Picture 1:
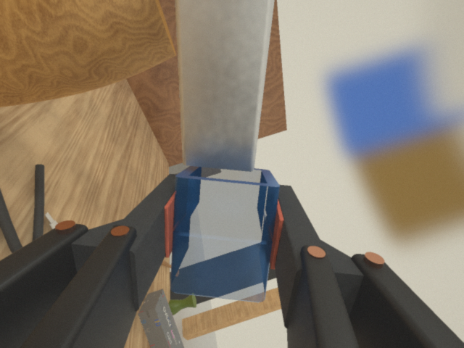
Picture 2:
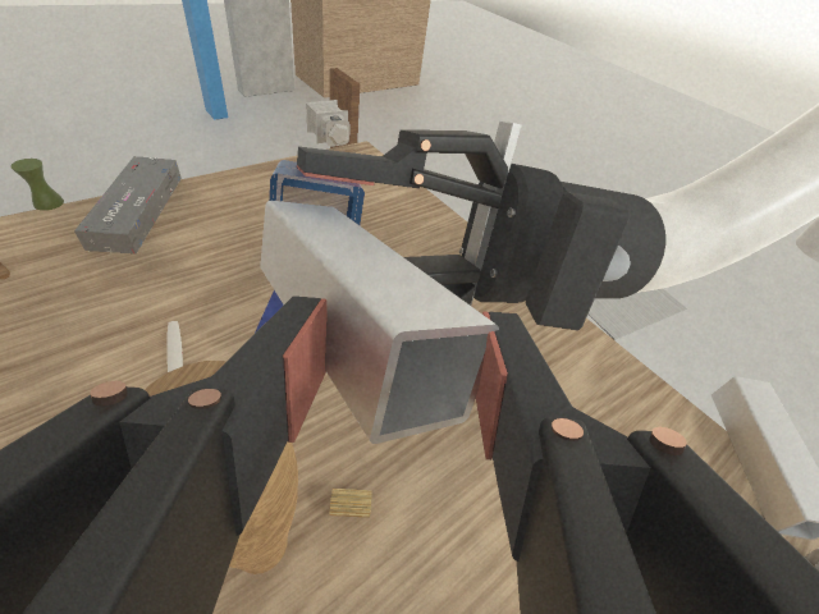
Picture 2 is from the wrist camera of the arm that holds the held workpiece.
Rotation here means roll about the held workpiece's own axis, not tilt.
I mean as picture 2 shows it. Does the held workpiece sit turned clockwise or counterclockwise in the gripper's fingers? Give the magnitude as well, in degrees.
Clockwise, 11°
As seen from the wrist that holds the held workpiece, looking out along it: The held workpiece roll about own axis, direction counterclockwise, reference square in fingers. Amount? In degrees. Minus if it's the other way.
-11
